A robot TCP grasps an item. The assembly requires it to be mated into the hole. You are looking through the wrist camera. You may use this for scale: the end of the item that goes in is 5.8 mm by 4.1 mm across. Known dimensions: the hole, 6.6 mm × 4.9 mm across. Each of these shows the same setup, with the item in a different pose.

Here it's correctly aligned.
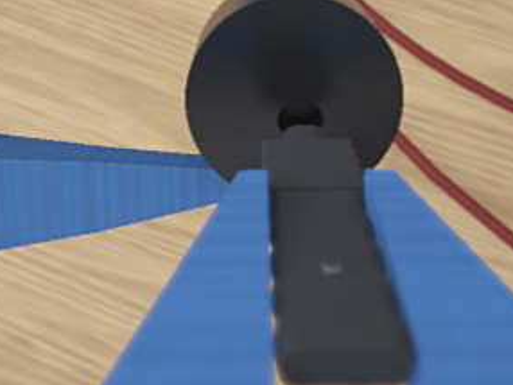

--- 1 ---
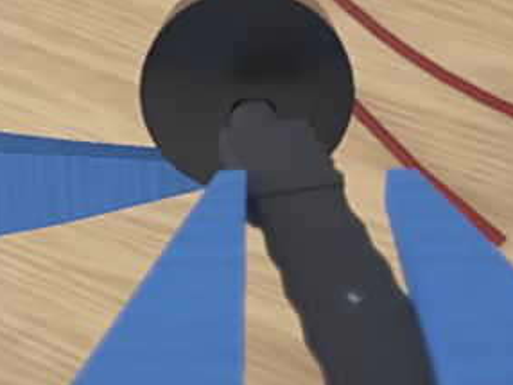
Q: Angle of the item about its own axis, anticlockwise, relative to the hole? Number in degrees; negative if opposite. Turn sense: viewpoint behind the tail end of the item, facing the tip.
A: 0

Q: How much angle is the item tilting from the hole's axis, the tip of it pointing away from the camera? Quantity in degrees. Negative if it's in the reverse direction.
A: -11

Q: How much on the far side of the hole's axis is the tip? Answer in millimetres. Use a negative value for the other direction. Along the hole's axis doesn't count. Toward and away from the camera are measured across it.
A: -3.1

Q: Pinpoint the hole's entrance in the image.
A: [253, 113]

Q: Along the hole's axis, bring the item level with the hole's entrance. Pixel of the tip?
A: [252, 92]

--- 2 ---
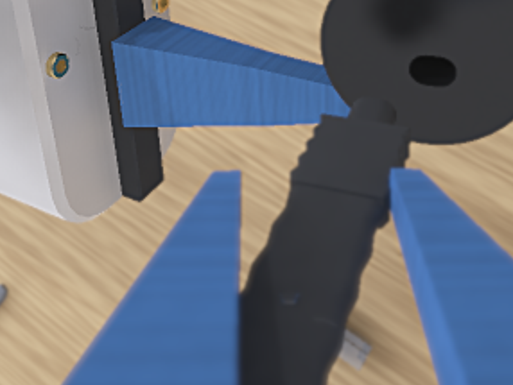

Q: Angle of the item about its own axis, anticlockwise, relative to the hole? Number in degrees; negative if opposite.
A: 0

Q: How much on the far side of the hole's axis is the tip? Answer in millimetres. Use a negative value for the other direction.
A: 1.4

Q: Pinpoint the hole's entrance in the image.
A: [432, 71]

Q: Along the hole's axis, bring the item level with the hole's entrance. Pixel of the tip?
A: [389, 67]

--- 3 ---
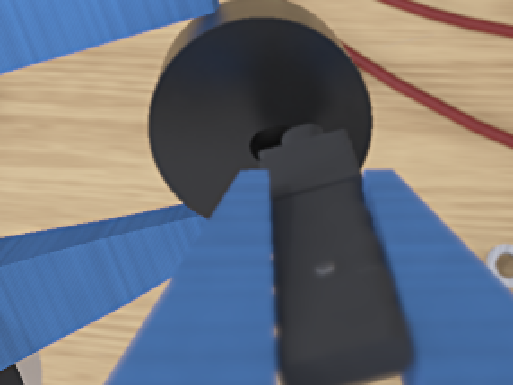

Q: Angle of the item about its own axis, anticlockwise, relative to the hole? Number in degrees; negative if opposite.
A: -2

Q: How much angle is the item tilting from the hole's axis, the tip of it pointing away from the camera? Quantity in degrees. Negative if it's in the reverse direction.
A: 0

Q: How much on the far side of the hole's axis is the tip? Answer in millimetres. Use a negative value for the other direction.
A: -1.3

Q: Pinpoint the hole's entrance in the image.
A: [273, 144]

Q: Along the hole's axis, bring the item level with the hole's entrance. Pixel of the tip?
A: [300, 128]

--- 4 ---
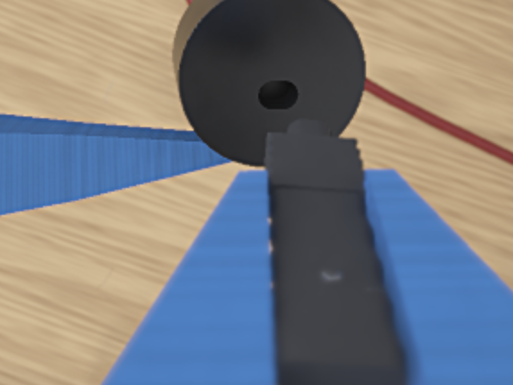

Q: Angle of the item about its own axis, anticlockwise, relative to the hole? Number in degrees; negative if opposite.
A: -1

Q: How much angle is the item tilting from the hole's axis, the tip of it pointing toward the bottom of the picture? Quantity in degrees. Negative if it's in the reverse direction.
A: -2

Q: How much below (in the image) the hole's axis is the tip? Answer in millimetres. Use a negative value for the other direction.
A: -2.0

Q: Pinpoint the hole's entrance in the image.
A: [278, 95]

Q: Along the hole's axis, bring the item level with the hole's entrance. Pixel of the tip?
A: [275, 83]

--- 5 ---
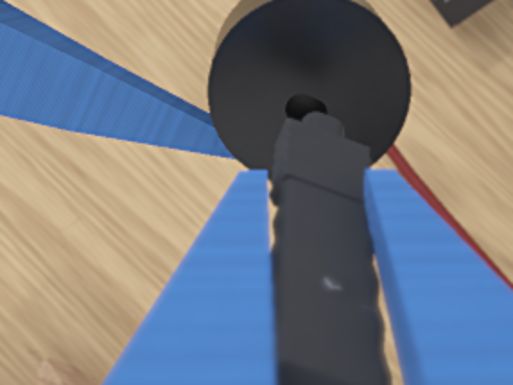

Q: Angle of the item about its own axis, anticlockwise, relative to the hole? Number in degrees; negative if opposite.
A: 5

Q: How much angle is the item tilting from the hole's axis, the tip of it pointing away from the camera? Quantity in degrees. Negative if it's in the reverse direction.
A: -3

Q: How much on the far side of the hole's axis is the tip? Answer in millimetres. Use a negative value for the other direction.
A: -2.6

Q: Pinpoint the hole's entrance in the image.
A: [306, 111]

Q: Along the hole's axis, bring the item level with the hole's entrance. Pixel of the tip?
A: [313, 93]

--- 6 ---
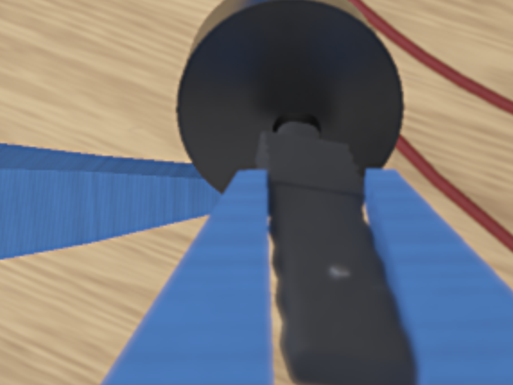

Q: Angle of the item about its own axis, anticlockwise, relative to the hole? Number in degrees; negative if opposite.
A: -11

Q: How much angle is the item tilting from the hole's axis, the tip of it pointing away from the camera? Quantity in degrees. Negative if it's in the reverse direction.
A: -1

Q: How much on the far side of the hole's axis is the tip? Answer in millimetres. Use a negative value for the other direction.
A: -0.2

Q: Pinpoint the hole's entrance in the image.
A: [296, 130]

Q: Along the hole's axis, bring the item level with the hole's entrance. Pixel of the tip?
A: [296, 128]

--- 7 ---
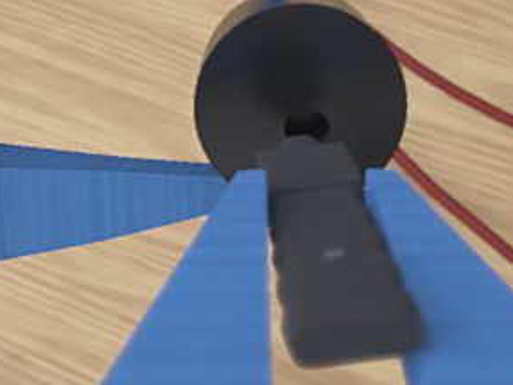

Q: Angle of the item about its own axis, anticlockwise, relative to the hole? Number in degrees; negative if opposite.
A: 6

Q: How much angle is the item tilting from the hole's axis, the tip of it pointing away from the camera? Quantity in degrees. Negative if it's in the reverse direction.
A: 3

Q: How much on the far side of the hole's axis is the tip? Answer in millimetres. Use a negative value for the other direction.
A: -0.4

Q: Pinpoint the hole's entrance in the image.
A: [306, 127]

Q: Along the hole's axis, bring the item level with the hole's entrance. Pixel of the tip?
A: [293, 127]
